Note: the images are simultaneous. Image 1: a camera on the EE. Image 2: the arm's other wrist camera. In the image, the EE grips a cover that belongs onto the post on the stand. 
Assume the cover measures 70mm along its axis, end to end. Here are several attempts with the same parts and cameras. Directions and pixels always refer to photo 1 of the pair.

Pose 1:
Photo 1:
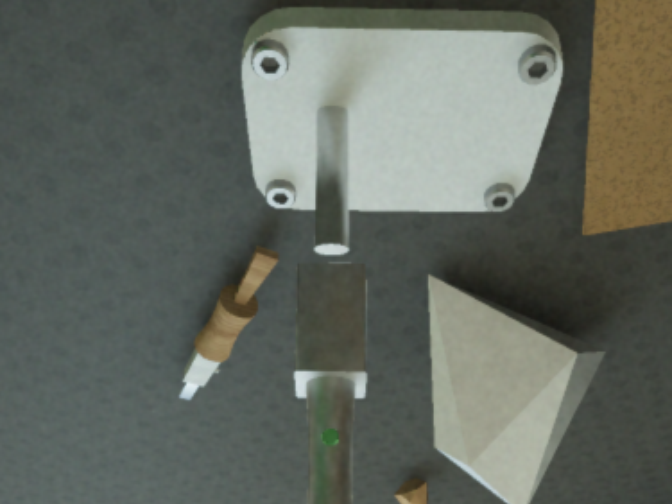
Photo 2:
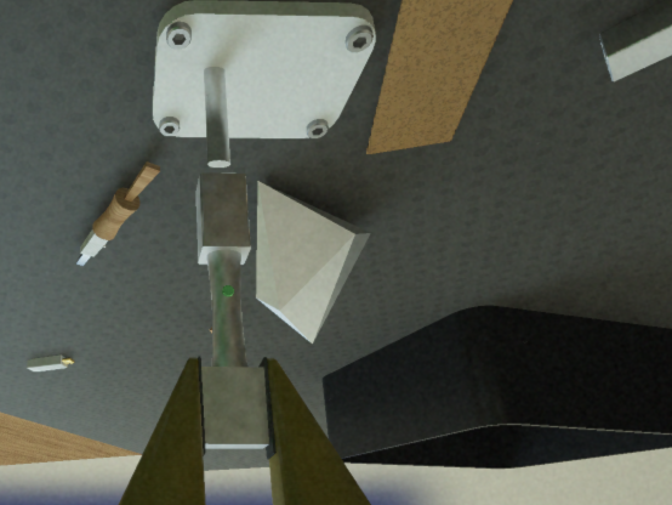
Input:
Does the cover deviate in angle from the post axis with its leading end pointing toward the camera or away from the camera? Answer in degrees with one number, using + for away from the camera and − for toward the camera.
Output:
0

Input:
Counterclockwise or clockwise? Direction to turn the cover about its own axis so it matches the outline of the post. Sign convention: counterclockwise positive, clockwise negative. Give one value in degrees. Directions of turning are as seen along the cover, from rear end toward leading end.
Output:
0

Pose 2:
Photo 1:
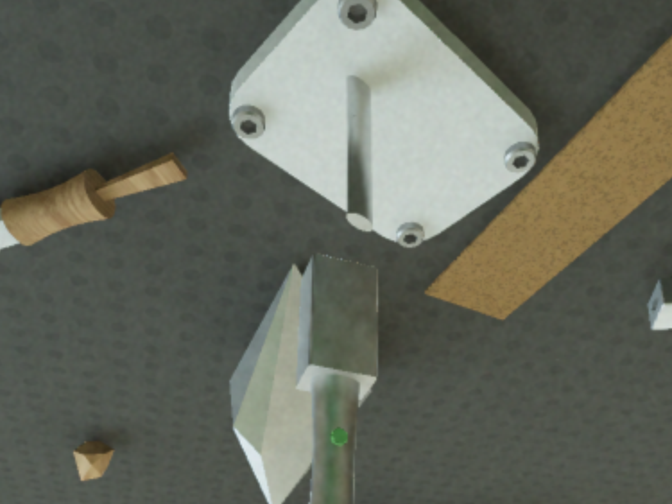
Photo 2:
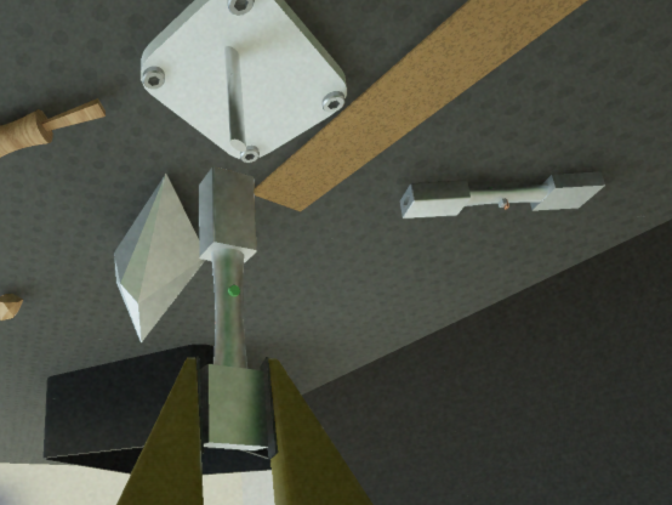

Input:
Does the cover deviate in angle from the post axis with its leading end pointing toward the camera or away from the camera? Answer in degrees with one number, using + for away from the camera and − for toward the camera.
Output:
-1

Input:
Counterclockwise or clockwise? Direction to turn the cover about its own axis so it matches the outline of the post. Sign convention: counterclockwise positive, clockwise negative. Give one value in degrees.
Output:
-24
